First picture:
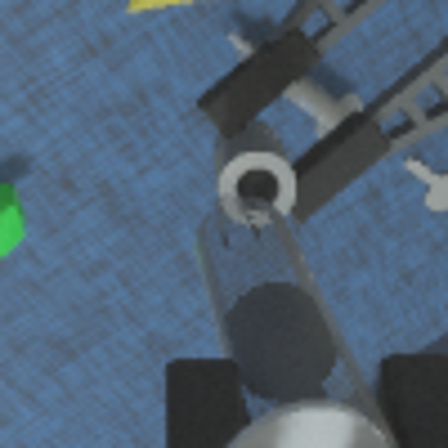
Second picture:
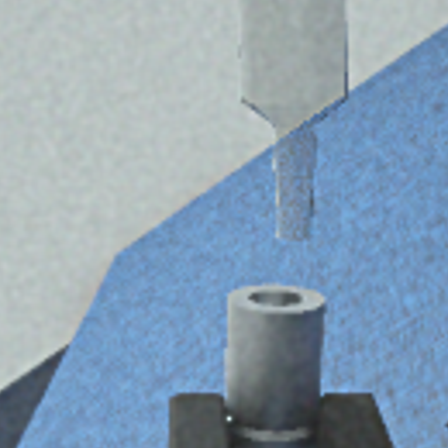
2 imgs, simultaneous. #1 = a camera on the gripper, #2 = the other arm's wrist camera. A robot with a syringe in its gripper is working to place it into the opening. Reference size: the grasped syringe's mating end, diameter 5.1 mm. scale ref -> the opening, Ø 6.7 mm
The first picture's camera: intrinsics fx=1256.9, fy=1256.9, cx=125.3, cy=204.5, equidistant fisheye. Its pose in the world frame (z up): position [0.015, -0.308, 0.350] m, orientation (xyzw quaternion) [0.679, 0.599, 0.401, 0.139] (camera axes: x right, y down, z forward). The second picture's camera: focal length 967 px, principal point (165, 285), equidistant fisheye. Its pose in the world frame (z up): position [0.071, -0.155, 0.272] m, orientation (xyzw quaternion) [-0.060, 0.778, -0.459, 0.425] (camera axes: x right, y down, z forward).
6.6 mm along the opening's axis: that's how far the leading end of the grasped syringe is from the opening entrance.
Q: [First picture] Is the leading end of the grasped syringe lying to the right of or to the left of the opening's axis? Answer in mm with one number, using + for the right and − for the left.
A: -4.5

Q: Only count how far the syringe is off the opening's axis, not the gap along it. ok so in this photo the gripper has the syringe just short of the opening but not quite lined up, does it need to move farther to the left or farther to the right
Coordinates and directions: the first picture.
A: farther to the right

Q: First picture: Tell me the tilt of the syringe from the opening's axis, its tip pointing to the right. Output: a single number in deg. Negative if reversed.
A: -3.2

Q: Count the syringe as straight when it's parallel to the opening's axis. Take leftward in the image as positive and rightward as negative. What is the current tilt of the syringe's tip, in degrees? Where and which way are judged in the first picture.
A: 3.2°

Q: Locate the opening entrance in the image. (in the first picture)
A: (257, 189)

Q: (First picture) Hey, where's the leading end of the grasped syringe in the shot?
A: (229, 205)

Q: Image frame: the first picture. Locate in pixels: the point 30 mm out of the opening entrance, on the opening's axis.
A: (275, 255)

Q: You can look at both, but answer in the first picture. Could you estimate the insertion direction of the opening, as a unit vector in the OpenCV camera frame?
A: [0.03, -0.29, 0.96]

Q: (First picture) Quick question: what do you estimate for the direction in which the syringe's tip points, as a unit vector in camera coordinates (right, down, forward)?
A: [-0.03, -0.29, 0.96]

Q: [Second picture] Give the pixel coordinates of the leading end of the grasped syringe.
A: (294, 236)

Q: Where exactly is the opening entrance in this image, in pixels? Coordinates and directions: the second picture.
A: (276, 298)

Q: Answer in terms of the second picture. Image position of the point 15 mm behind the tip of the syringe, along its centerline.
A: (294, 112)

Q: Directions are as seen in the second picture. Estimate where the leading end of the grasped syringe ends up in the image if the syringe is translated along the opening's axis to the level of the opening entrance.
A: (293, 289)

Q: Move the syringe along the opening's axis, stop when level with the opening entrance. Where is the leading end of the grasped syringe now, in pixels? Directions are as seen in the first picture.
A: (227, 192)

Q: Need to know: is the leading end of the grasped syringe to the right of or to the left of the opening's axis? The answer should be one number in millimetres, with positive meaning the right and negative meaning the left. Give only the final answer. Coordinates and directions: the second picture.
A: 2.0

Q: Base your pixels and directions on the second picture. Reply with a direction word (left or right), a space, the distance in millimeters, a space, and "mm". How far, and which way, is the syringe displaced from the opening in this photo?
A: right 2.0 mm
